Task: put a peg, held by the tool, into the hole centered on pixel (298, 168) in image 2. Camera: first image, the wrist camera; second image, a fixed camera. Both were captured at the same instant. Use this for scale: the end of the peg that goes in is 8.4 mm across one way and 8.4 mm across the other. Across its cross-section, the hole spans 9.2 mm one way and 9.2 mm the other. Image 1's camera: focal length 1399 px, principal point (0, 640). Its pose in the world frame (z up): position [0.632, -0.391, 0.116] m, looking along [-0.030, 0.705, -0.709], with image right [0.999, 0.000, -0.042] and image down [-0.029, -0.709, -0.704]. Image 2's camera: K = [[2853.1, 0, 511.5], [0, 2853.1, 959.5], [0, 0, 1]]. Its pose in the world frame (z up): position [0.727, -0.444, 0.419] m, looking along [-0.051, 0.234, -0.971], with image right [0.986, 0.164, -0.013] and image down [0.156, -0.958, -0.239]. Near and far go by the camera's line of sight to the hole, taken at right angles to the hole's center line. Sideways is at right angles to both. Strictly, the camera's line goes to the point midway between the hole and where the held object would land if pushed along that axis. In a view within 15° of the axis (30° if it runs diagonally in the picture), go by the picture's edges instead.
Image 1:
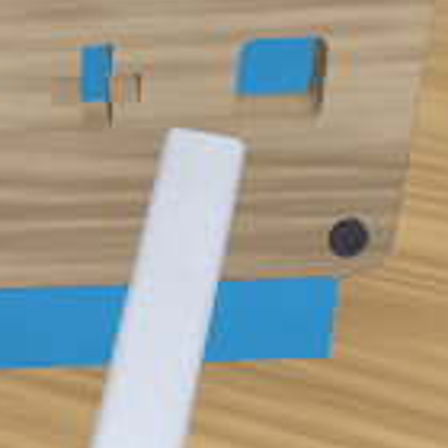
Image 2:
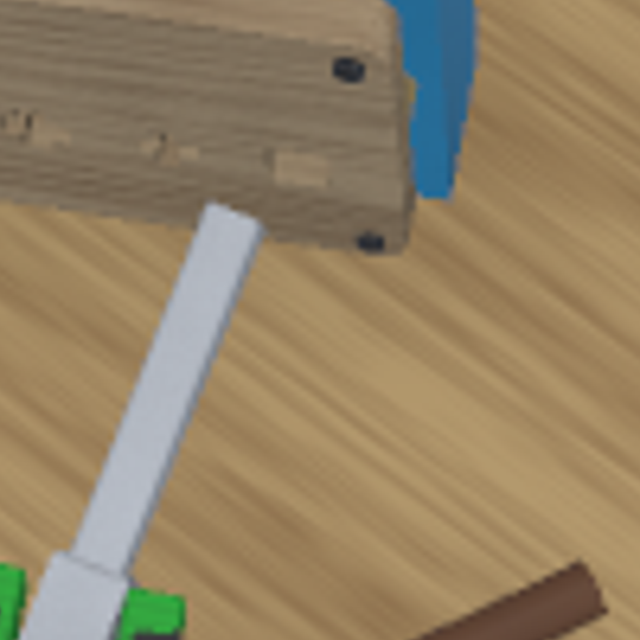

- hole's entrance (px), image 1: (280, 82)
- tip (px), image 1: (201, 163)
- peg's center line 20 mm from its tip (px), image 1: (167, 313)
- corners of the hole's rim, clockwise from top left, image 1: (239, 39), (330, 36), (319, 123), (233, 126)
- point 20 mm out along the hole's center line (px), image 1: (310, 173)
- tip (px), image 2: (237, 215)
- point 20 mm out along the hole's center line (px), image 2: (272, 295)
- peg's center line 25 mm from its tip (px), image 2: (172, 378)
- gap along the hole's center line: 5.7 mm
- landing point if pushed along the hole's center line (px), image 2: (244, 180)
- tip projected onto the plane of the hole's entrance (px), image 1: (196, 138)

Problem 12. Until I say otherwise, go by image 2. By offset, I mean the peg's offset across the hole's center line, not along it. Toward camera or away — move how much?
7.3 mm toward the camera.

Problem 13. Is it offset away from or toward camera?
Away

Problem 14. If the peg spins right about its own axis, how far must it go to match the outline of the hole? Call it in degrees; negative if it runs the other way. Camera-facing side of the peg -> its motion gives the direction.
-5

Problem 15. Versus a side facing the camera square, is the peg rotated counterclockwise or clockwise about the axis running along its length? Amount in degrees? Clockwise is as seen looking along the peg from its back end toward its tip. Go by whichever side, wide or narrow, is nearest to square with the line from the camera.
Hard to tell from this view: probably between 29 degrees clockwise and 22 degrees counterclockwise. A closer look or another angle would help.

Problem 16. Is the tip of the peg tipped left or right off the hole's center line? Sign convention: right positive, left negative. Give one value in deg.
10

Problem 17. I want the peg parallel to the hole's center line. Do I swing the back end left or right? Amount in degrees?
10 degrees right

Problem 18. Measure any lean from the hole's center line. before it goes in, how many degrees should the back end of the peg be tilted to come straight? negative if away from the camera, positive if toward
+21°

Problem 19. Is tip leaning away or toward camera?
toward
